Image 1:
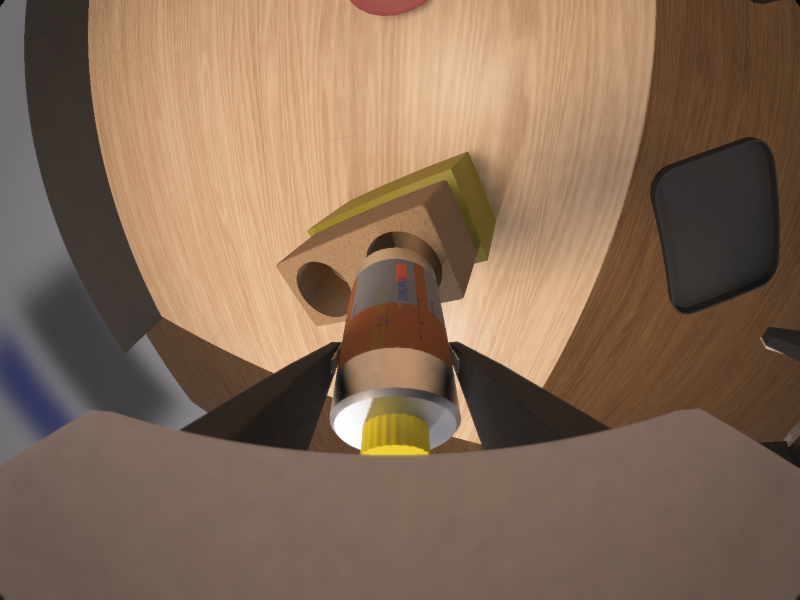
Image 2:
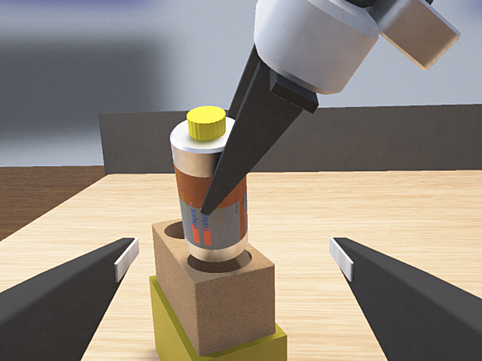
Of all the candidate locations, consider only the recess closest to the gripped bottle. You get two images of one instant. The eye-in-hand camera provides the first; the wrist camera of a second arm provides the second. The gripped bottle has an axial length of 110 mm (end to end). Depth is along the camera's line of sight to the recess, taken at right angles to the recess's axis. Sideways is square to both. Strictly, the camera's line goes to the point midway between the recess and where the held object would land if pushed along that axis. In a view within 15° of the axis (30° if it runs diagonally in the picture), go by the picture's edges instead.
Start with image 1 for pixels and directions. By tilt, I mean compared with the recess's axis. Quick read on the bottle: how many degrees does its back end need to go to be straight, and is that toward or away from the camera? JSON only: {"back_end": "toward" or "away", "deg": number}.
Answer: {"back_end": "away", "deg": 11}
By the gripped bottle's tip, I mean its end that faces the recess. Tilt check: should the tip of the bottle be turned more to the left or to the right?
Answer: right
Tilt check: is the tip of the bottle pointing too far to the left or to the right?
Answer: left
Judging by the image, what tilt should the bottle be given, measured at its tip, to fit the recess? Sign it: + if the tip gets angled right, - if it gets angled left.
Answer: 18°
